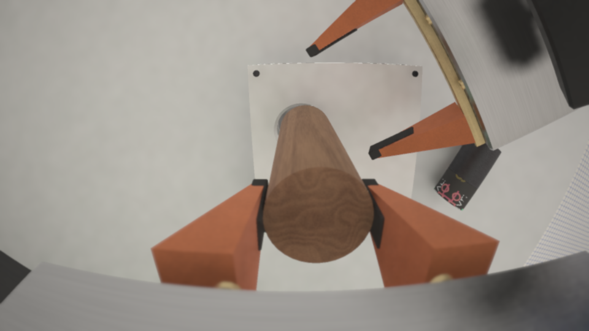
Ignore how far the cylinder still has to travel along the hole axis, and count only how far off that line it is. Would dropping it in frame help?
Yes
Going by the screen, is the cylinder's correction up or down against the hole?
The correction is down on the screen.
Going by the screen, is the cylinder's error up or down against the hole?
The error is up on the screen.
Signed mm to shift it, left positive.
2.6 mm
